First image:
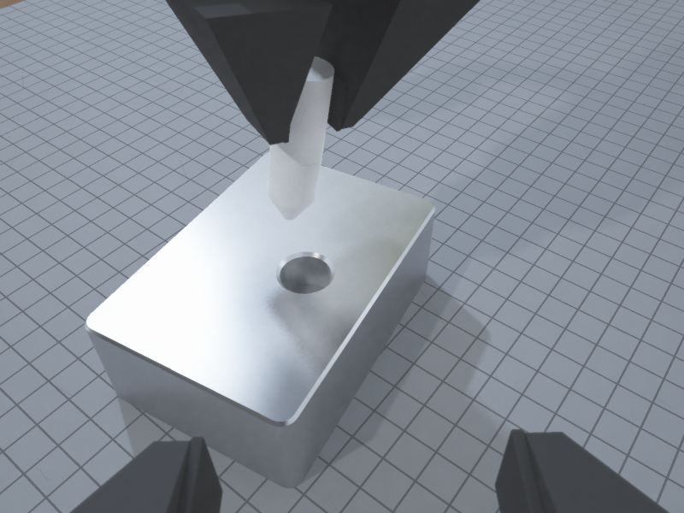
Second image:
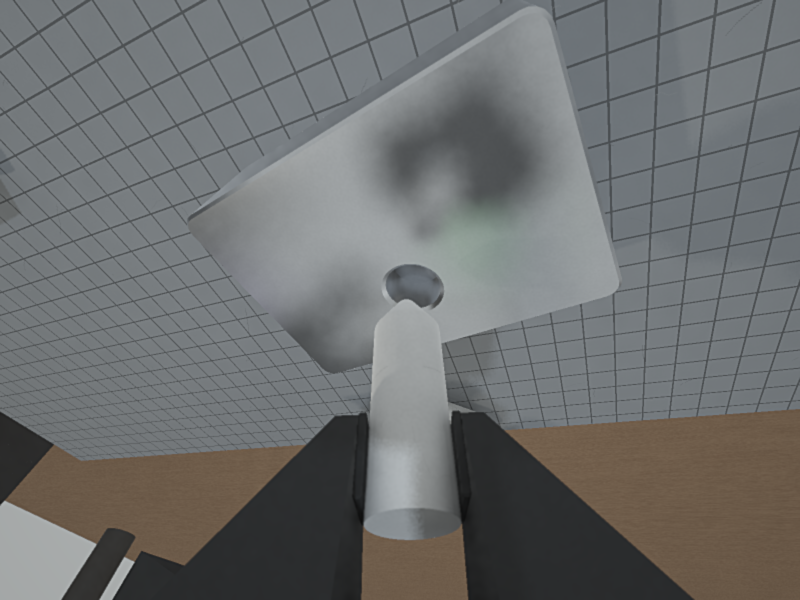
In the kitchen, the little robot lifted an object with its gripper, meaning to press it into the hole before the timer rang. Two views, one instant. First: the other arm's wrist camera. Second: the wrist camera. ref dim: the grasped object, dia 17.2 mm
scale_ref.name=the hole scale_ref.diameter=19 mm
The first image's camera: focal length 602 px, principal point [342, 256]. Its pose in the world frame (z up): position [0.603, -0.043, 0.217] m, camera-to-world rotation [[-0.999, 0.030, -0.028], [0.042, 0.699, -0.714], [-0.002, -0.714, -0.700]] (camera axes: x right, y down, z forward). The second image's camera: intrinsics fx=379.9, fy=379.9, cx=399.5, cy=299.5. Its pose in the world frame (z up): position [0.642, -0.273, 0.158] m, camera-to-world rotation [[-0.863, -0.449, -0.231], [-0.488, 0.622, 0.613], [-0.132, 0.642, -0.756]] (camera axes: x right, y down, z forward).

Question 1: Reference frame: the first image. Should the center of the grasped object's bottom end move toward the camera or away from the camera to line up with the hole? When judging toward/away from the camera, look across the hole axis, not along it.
toward

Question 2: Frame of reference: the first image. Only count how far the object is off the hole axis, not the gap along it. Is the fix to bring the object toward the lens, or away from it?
Toward the lens, 9 mm.

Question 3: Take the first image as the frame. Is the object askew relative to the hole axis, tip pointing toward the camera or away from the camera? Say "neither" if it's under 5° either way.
neither

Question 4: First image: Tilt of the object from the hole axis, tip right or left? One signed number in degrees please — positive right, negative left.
-8
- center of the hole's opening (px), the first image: [305, 272]
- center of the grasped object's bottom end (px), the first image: [289, 215]
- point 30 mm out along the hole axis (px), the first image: [301, 209]
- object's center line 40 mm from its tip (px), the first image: [300, 115]
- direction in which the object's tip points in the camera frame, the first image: [-0.14, 0.73, 0.67]
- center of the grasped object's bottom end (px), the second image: [406, 305]
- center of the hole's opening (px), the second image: [412, 289]
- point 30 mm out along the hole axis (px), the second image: [401, 356]
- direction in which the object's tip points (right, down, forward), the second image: [-0.01, -0.68, 0.73]
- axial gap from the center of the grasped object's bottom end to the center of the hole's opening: 20 mm
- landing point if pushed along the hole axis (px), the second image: [413, 265]
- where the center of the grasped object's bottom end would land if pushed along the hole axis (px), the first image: [292, 255]

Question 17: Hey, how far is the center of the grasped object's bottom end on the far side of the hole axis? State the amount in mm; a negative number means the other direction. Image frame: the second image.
-10

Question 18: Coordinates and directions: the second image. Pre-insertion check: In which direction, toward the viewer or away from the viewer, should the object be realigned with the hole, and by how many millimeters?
Away from the viewer, 10 mm
